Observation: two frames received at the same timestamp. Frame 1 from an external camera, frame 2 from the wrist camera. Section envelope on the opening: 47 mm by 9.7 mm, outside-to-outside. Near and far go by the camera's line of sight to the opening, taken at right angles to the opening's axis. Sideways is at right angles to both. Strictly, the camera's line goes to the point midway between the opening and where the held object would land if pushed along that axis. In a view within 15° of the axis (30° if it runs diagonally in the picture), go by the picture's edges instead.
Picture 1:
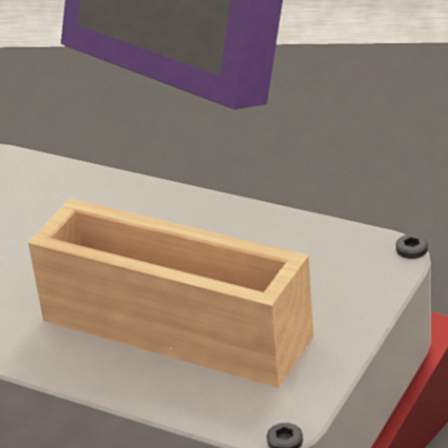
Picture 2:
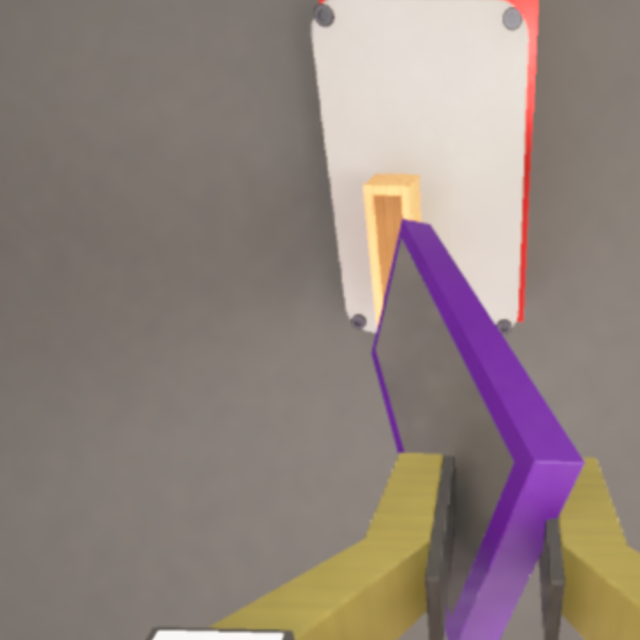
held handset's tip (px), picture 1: [159, 73]
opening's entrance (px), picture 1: [164, 248]
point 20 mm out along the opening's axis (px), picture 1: [153, 163]
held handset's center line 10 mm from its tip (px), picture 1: [165, 20]
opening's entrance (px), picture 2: [392, 261]
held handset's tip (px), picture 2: [399, 291]
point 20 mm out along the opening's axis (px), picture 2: [380, 281]
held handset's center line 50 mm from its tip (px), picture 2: [434, 379]
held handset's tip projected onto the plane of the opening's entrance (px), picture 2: [416, 256]
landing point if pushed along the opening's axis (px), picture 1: [177, 220]
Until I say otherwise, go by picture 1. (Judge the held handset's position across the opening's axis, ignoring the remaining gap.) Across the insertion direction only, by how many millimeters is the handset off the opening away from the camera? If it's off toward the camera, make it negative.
+9 mm
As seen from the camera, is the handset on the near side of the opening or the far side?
far
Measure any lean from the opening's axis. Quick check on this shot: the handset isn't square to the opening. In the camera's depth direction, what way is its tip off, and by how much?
Toward the camera, 15.4°
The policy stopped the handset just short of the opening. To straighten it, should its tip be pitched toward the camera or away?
Its tip should be pitched away from the camera.
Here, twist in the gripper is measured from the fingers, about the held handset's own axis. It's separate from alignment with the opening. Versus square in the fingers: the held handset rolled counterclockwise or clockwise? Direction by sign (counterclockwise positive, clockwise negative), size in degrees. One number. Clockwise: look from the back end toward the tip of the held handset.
-17.1
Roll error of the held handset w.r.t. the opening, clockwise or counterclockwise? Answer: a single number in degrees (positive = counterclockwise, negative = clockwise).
-16.5
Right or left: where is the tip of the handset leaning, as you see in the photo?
left
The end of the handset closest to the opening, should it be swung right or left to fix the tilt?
It should be swung right.
